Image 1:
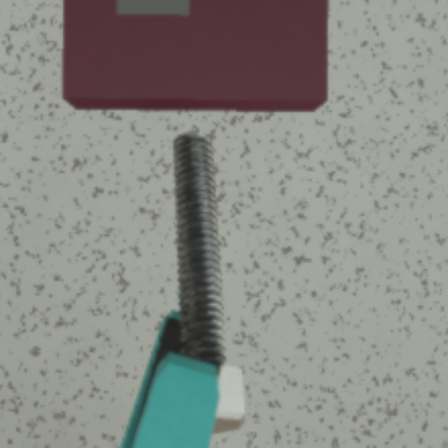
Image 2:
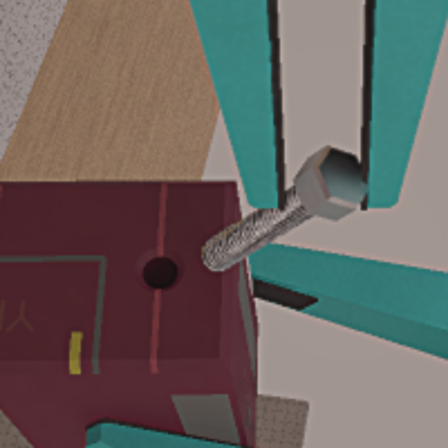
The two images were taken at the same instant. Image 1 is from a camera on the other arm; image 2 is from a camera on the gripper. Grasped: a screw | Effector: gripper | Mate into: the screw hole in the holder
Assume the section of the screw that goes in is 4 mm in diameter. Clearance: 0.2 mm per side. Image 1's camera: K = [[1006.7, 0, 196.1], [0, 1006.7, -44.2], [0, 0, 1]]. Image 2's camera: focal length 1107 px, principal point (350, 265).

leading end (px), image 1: (192, 140)
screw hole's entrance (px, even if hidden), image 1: (196, 103)
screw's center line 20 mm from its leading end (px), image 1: (202, 350)
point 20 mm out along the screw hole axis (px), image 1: (194, 297)
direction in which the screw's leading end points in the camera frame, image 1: [-0.05, -0.79, 0.62]
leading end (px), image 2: (214, 256)
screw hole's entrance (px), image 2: (159, 269)
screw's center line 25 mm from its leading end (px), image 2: (338, 179)
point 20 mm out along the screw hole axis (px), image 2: (132, 188)
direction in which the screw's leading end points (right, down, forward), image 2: [-0.59, 0.30, 0.75]
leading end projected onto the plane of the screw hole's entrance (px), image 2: (217, 266)
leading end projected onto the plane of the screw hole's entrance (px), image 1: (192, 110)
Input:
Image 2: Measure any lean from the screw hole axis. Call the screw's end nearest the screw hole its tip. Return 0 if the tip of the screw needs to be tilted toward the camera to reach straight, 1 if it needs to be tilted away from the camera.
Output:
0
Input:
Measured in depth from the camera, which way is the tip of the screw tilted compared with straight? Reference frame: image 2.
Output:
Away from the camera
